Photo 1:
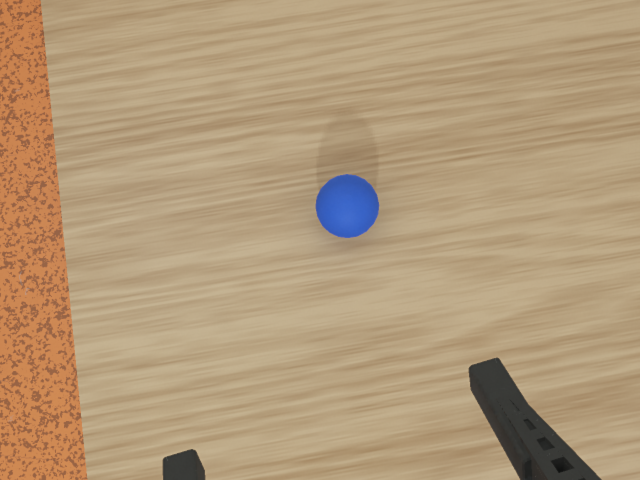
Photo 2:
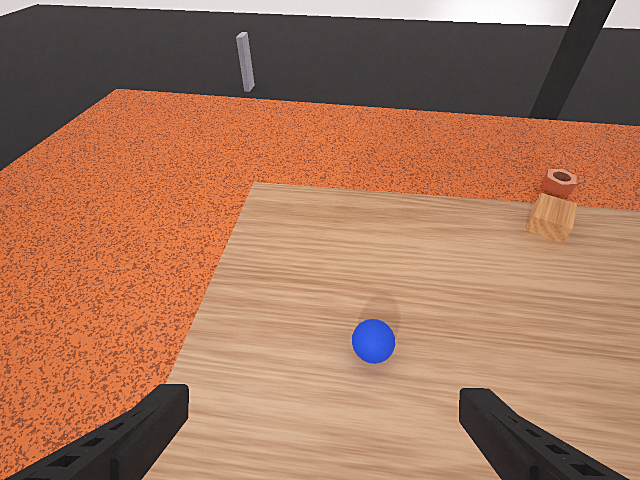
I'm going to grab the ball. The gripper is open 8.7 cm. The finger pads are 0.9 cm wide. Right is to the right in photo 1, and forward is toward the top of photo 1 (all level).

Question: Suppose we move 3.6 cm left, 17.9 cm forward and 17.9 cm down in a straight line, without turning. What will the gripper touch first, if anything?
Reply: The table
